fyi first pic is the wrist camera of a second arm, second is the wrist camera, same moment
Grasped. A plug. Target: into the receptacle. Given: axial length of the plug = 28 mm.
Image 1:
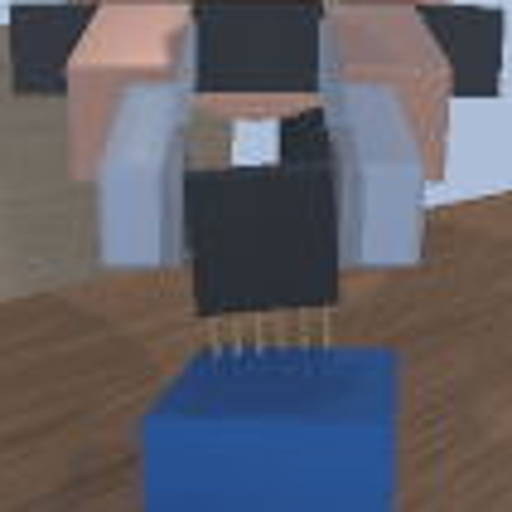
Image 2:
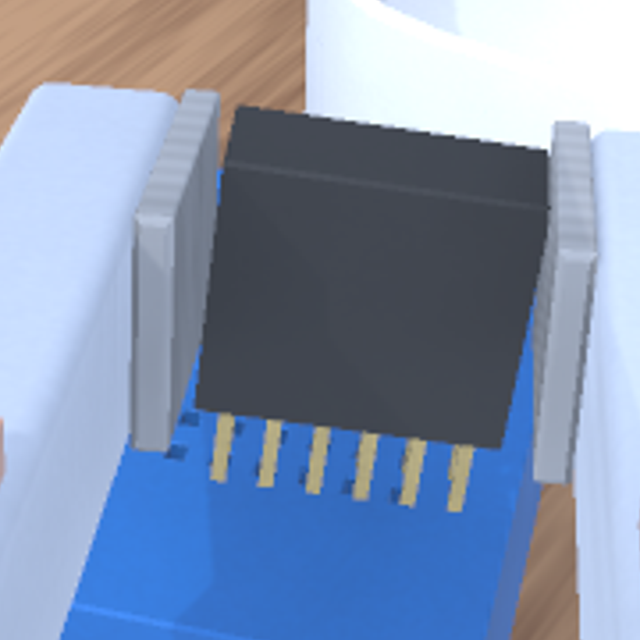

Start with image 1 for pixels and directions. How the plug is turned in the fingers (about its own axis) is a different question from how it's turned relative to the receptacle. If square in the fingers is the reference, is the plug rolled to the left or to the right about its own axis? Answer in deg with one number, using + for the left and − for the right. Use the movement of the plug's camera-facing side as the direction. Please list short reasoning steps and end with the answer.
Across its lower end, its midline runs from (212, 352) to (329, 341)
Square in the fingers, that would run from (212, 351) to (329, 342)
So it's rolled about 1° to the right
Answer: -1
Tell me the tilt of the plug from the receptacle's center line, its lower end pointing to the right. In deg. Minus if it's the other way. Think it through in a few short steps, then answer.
Lower end at (271, 346)
20 mm back along its center line: (261, 224)
If it were straight, that would be at (271, 219)
The difference has a component of 10.2 px to the left
At about 6.53 px/mm, that's 10.2 / 6.53 = 1.6 mm
Its tail end leans asin(1.6 / 20) = 5° that way, so its lower end points to the right
Answer: 5
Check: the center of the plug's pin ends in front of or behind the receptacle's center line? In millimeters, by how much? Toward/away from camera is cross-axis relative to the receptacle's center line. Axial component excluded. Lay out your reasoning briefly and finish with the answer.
Image 1: lower end at (271, 346), receptacle at (296, 369)
Image 2: lower end at (338, 476), receptacle at (293, 455)
Let g be the gap along the axis, d the offset away from image 1's camera, and s the offset to the right in image 1
s ≈ -3.9 mm
In image 1 it looks 3.4 mm out along the axis: 0.97 g + 0.23 d = 3.4
In image 2 it looks -1.5 mm out along the axis: 0.65 g - 0.75 d + 0.1 s = -1.5
Solving: g = 2.6 mm, d = 3.7 mm
Answer: behind, 3.7 mm
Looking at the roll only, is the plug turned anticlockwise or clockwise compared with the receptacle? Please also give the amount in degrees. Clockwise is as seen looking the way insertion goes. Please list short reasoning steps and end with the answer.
Across its lower end, its midline runs from (212, 352) to (329, 341)
Matched to the receptacle, that would run from (213, 348) to (329, 345)
So it's rolled about 9° anticlockwise
Answer: anticlockwise, 9 degrees
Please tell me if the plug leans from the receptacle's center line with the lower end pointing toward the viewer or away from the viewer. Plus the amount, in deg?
away, 10 degrees
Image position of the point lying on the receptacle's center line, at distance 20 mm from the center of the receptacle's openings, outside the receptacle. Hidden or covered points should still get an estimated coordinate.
(297, 239)
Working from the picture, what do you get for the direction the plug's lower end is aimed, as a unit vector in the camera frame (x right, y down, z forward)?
[0.05, 0.91, 0.41]
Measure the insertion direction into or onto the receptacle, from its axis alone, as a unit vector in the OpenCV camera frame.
[-0.02, 0.97, 0.24]
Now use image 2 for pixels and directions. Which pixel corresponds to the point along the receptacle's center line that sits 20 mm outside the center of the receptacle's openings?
(297, 268)
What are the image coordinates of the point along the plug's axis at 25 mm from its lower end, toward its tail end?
(385, 195)
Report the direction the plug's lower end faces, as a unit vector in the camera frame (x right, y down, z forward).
[-0.17, 0.86, 0.48]
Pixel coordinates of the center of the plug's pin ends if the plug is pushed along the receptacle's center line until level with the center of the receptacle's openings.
(337, 499)
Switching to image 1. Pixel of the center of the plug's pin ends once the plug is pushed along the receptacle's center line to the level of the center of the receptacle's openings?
(271, 363)
